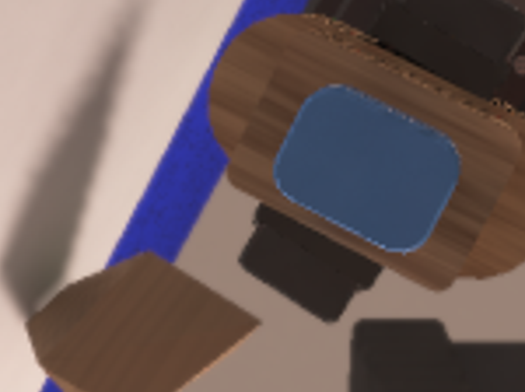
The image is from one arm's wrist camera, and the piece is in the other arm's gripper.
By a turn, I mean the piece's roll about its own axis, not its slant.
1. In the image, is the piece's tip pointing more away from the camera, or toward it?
toward
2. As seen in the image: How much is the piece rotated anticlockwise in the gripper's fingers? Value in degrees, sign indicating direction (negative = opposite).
5
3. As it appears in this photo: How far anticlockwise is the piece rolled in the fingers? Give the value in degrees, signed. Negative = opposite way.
5
